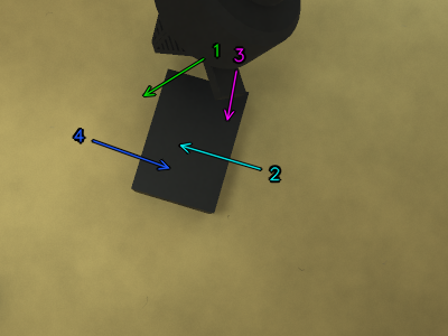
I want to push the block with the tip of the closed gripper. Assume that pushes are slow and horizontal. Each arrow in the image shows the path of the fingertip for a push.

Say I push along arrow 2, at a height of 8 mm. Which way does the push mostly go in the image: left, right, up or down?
left

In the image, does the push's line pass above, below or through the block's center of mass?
Through it

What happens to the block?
It slides along with almost no turn.
